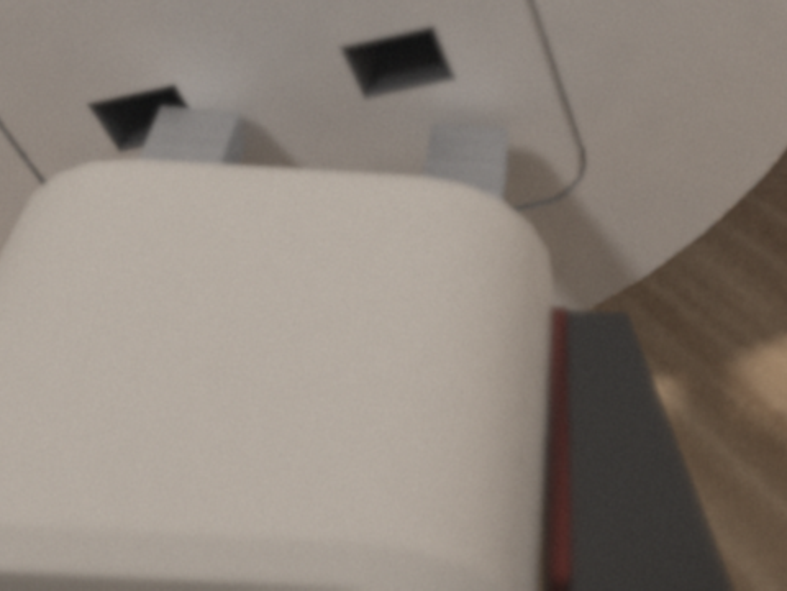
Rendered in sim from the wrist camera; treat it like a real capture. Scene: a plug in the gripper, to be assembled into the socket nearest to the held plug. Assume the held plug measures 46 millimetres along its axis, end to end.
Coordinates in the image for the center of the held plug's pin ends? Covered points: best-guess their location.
(338, 132)

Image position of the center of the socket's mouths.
(270, 91)

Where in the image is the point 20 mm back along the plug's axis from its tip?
(290, 316)

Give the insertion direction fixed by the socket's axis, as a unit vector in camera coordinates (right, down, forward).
[-0.03, -0.64, 0.76]

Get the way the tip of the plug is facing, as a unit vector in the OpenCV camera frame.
[0.01, -0.64, 0.77]

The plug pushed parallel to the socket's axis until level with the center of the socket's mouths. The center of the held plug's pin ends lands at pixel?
(339, 126)

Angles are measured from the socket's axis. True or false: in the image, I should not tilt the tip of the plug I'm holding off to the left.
False

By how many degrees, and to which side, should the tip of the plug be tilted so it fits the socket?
2° to the left

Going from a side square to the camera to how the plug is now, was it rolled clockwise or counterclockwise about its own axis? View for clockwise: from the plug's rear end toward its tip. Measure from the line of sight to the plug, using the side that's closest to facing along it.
counterclockwise

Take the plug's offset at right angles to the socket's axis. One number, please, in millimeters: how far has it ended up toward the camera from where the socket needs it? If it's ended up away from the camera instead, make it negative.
-2 mm

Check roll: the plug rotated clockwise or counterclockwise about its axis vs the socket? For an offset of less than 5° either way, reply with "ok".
clockwise

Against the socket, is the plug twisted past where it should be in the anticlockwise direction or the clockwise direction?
clockwise
